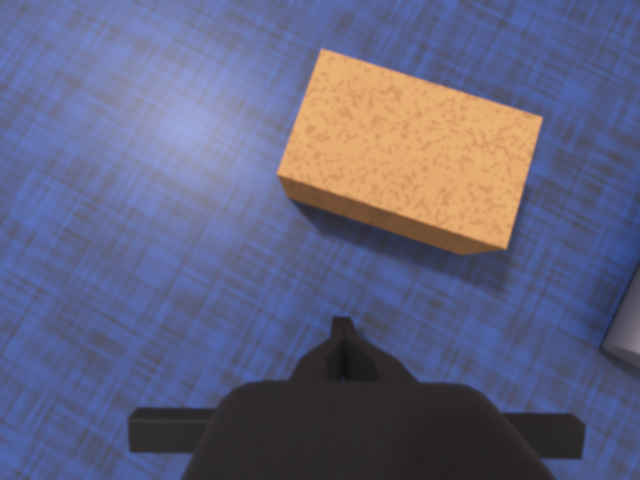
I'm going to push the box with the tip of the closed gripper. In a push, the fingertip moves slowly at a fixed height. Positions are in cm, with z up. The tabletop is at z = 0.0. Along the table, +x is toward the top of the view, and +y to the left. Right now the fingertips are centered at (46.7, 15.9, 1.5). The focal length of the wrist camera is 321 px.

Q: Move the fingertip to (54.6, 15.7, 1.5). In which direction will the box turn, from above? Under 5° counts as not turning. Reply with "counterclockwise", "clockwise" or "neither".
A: clockwise

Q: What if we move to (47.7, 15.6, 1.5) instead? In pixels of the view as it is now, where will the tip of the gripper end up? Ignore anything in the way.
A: (346, 313)
